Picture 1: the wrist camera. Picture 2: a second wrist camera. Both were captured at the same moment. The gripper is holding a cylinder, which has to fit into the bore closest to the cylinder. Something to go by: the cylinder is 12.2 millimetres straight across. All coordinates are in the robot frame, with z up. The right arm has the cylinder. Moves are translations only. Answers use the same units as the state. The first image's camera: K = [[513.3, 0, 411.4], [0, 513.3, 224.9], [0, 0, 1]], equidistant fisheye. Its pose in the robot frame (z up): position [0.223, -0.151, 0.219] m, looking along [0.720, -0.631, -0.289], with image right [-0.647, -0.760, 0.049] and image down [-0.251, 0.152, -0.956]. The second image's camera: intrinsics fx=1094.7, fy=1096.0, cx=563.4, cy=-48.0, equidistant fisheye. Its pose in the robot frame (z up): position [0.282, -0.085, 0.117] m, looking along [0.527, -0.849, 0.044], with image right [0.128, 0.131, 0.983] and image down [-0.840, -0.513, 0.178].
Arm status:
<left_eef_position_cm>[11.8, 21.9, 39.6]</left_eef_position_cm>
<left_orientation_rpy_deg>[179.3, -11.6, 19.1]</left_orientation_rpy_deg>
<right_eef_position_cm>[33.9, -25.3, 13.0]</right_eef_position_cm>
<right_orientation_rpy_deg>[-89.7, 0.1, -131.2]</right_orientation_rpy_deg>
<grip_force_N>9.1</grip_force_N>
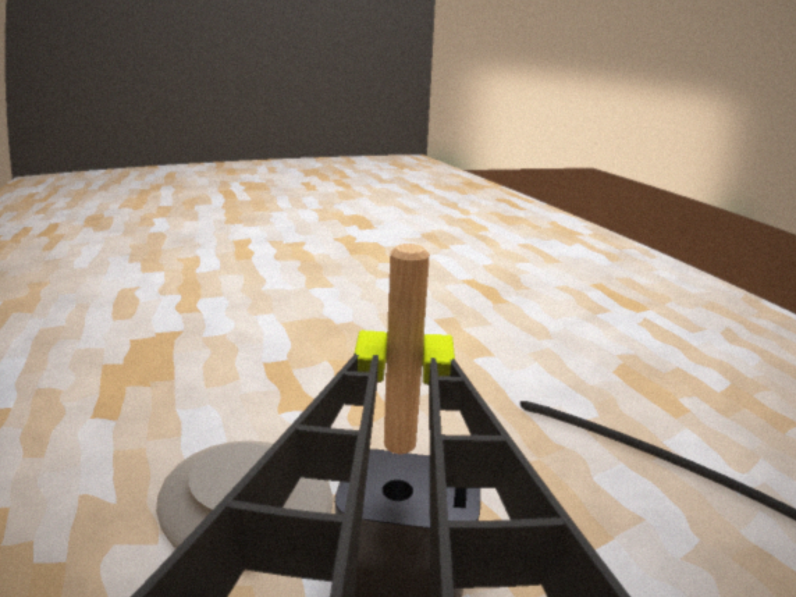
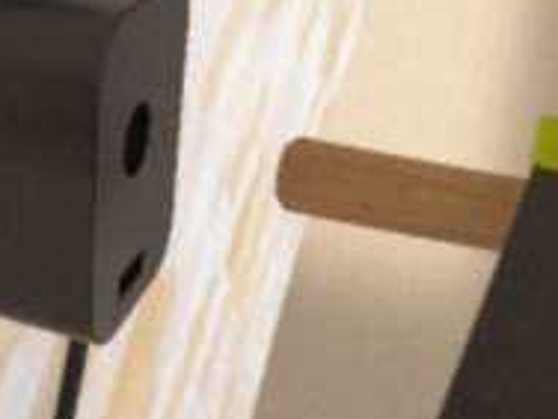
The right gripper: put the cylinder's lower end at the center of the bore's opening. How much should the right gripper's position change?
[0.0, 0.0, -2.4]
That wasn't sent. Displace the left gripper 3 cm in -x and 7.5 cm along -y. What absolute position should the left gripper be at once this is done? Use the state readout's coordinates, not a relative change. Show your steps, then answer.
Now at [11.8, 21.9, 39.6]
Move by [-3.0, -7.5, 0.0]
x: 11.8 - 3.0 = 8.8
y: 21.9 - 7.5 = 14.4
z: 39.6 + 0.0 = 39.6
So: [8.8, 14.4, 39.6]
